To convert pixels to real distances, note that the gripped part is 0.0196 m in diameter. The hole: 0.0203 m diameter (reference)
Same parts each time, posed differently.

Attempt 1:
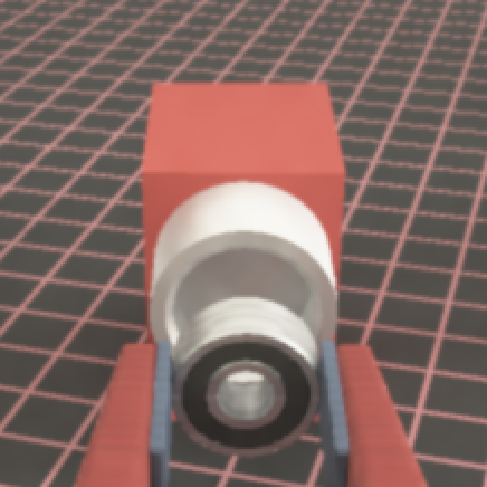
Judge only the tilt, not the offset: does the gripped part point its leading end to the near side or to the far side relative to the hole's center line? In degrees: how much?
0°
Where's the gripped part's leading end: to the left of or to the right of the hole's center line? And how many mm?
0.0 mm
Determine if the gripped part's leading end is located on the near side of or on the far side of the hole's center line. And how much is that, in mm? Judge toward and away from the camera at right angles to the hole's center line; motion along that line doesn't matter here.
0.0 mm
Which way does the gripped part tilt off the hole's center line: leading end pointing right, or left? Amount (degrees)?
0°
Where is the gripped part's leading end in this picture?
[244, 361]
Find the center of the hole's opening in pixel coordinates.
[243, 315]

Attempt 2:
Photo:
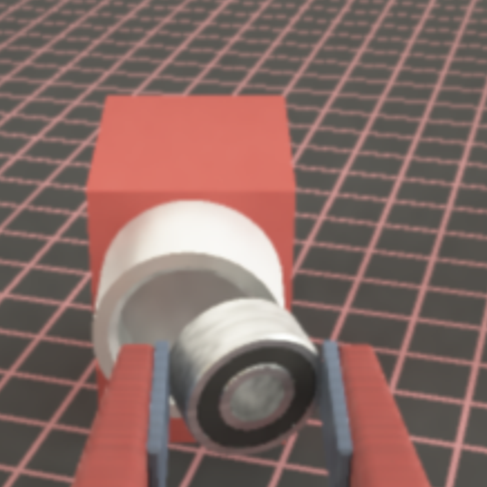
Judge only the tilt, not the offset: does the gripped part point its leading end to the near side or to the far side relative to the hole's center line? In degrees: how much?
6° to the near side
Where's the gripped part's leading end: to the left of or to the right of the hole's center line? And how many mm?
6.2 mm right
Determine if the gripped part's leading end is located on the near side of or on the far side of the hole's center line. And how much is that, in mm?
0.5 mm to the near side
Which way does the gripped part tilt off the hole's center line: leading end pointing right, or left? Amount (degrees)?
20° left
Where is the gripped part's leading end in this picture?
[234, 360]
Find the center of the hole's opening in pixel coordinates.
[189, 338]

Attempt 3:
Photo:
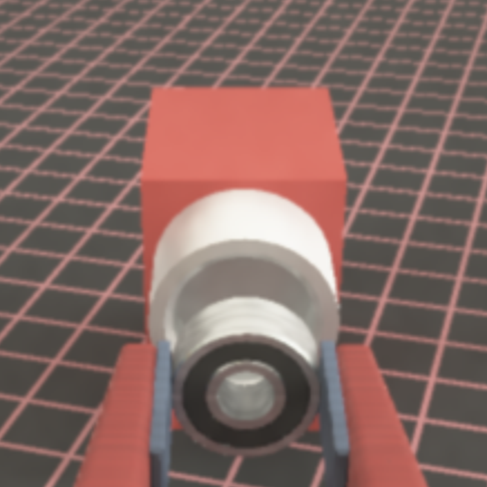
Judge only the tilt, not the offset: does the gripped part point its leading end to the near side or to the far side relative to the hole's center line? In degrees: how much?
0°
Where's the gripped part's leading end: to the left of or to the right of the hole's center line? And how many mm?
0.0 mm
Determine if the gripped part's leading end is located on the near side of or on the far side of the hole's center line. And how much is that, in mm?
0.0 mm
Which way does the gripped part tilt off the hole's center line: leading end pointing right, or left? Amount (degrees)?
0°
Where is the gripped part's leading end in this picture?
[244, 361]
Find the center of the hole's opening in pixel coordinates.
[243, 324]

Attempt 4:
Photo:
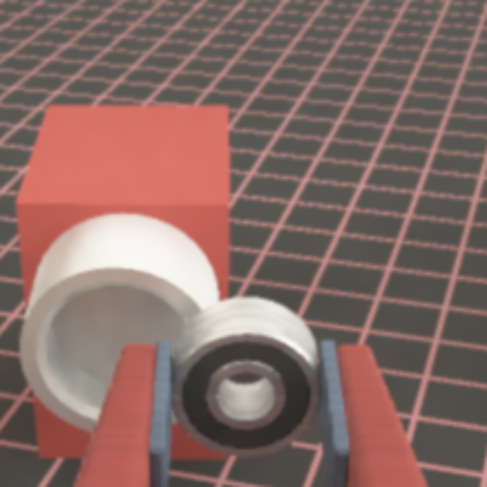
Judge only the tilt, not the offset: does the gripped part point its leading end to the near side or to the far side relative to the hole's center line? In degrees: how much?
0°
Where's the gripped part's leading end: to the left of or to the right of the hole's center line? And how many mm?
17.1 mm right
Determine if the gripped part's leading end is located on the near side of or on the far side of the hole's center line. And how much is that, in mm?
1.2 mm to the near side
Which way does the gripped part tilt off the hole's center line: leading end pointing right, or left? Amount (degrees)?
0°
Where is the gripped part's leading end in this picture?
[244, 361]
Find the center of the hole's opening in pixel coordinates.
[118, 355]

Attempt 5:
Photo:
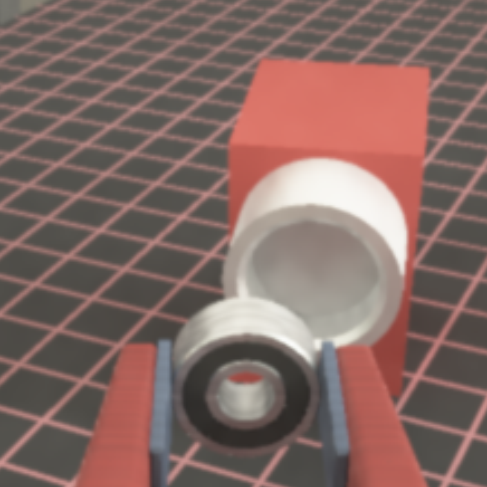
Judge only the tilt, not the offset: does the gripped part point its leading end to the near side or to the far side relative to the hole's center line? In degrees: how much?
2° to the far side
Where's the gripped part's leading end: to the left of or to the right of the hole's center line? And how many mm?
6.8 mm left
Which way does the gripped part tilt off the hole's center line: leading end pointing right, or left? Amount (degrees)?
9° left
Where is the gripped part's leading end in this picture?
[244, 361]
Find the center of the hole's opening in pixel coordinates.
[311, 285]

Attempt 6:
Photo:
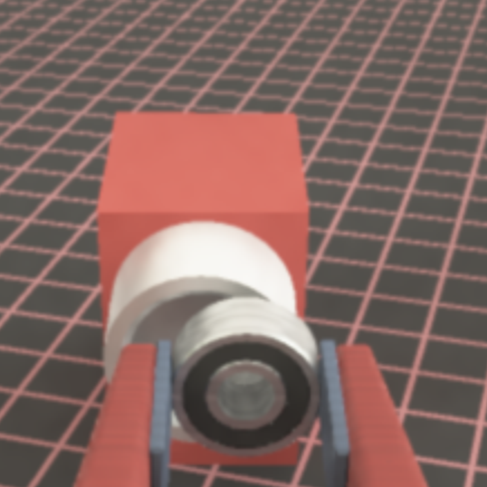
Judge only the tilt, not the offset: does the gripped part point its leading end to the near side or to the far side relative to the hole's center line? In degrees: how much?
0°
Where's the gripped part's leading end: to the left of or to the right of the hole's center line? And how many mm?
5.9 mm right
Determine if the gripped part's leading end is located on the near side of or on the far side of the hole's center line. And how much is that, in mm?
1.7 mm to the near side
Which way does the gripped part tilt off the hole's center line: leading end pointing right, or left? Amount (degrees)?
0°
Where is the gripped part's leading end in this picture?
[244, 361]
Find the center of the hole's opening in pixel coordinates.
[201, 362]

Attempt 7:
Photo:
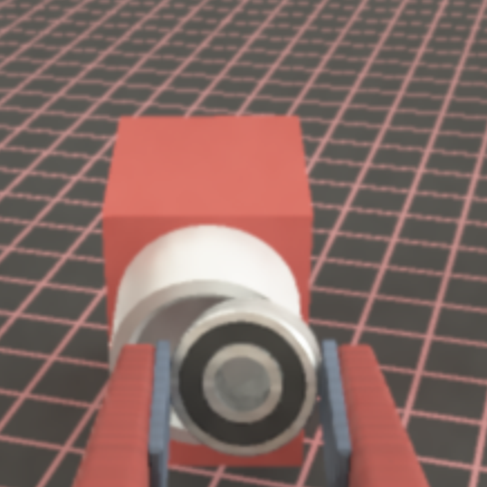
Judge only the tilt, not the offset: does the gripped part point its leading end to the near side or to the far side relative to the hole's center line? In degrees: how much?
19° to the far side
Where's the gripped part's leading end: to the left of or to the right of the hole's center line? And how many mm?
5.8 mm right
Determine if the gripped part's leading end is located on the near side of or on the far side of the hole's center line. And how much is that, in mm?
1.5 mm to the near side
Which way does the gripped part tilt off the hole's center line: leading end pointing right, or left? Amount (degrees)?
8° right
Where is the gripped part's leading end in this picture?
[249, 369]
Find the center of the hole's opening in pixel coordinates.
[206, 365]

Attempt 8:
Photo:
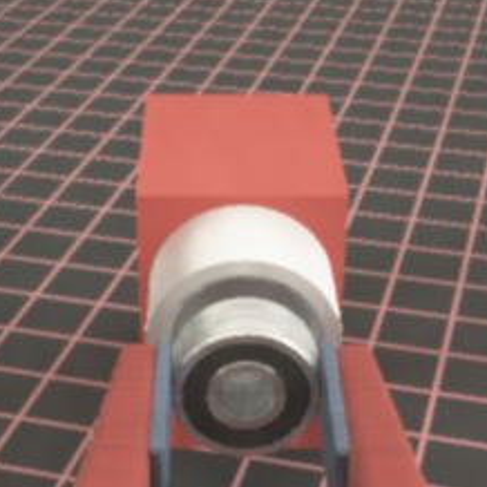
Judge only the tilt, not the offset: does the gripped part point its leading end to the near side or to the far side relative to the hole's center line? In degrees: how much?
0°
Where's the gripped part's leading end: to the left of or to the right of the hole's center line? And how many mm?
0.0 mm
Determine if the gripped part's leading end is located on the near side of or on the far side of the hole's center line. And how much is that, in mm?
0.0 mm
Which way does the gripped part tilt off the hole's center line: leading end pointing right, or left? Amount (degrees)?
0°
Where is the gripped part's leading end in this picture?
[244, 361]
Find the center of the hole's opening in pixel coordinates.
[243, 346]
